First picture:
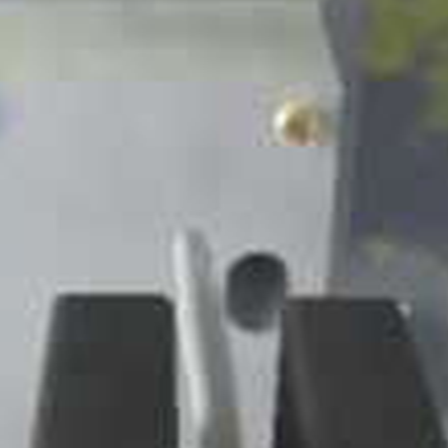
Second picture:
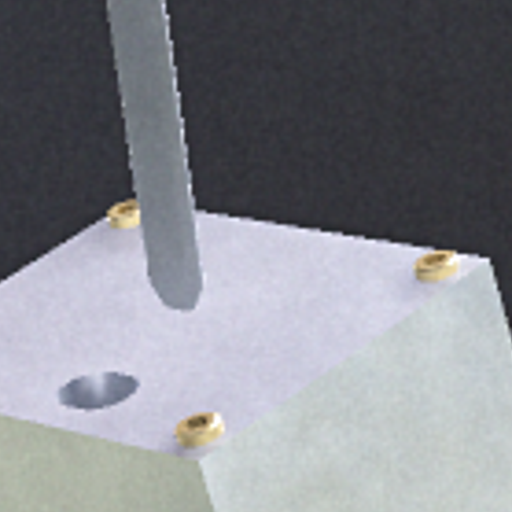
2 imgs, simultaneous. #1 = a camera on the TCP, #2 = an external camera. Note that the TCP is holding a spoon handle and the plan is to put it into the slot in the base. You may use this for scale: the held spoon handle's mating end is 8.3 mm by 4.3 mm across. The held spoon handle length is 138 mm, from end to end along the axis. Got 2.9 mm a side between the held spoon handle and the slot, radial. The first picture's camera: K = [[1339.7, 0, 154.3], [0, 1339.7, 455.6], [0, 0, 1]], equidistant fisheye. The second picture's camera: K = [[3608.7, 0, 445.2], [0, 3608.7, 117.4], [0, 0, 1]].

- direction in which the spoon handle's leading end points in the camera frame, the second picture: [0.08, 0.84, 0.54]
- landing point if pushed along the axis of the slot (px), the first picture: (194, 218)
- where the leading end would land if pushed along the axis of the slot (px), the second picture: (200, 369)
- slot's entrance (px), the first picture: (258, 293)
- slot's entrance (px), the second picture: (97, 390)
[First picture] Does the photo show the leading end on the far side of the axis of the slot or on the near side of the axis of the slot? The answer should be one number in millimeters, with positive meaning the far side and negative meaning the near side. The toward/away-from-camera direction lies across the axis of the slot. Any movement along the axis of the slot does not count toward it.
-13.0
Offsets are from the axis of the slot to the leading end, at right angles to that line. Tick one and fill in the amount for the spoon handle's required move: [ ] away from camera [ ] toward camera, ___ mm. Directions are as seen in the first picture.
Away from camera, 13.0 mm
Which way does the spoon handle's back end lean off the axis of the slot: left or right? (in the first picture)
right
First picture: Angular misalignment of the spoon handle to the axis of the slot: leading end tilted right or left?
left
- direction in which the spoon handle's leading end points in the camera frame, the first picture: [0.00, -0.36, 0.93]
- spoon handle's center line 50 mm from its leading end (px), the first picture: (209, 357)
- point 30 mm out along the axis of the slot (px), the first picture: (267, 403)
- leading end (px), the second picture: (180, 304)
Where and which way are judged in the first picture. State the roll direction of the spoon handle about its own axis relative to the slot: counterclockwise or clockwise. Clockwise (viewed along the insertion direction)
counterclockwise
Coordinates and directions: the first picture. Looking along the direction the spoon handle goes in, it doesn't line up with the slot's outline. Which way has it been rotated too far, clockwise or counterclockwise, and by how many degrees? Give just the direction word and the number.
counterclockwise 19.8
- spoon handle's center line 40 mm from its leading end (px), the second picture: (145, 66)
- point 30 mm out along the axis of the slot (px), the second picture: (36, 205)
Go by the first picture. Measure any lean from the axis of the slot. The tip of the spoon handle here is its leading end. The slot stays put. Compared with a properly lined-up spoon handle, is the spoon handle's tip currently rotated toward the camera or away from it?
The tip is rotated 14.3° away from the camera.
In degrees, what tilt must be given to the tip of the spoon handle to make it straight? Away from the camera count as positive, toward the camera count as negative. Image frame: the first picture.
-14.3°
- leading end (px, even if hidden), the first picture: (195, 251)
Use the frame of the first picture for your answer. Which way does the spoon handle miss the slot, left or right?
left
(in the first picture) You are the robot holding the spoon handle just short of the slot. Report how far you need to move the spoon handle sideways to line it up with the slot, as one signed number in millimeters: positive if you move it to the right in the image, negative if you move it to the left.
+8.7 mm
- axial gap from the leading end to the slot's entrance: 10.7 mm
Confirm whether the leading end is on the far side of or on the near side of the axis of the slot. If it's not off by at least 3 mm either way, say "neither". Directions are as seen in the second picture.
near side
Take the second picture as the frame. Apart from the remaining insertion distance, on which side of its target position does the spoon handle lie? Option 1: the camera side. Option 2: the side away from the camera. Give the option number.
1
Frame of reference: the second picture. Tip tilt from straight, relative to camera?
12.6° away from the camera.
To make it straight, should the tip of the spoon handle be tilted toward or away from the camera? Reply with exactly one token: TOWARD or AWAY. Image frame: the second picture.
TOWARD
